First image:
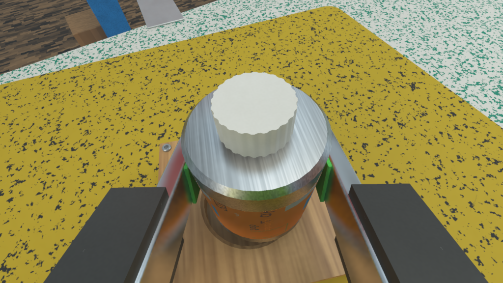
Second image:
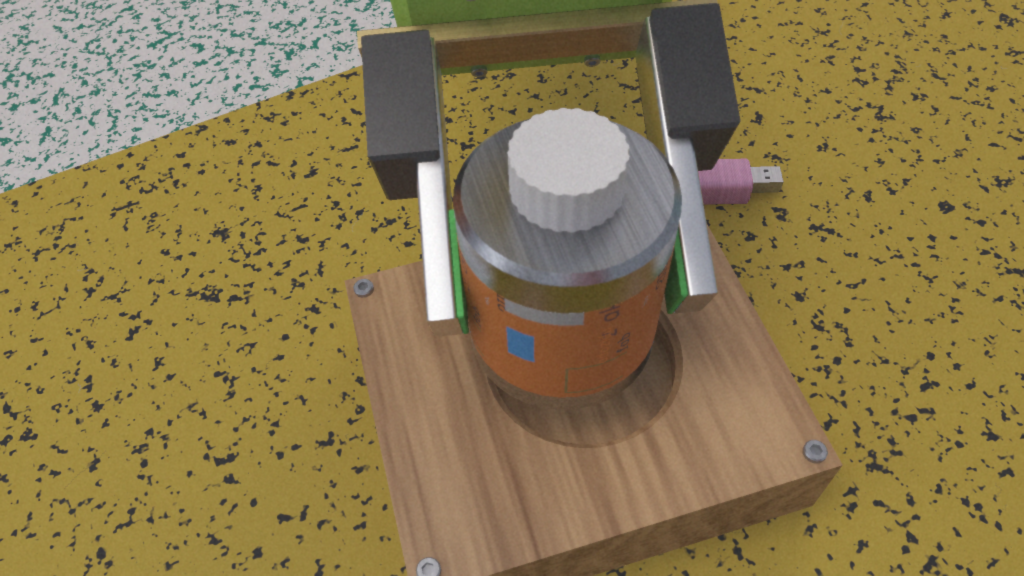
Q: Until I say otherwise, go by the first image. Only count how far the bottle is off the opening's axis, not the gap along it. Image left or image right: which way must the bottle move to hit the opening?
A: Image left

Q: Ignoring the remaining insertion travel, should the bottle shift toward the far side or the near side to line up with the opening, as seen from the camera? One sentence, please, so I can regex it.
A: It should shift toward the far side.
